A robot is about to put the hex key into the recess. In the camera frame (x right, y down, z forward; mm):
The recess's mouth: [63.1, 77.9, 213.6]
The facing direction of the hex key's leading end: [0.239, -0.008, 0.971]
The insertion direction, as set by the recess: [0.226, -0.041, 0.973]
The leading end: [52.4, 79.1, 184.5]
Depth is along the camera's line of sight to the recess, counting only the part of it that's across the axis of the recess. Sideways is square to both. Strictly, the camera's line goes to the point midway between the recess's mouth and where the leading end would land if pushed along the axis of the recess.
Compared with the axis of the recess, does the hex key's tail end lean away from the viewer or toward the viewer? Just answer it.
Toward
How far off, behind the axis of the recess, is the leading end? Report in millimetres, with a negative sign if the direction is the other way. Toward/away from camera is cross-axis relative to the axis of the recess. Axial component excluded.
-0.6
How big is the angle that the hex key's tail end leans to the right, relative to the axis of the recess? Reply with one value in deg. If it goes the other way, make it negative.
-1
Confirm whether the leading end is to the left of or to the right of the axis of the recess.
Left
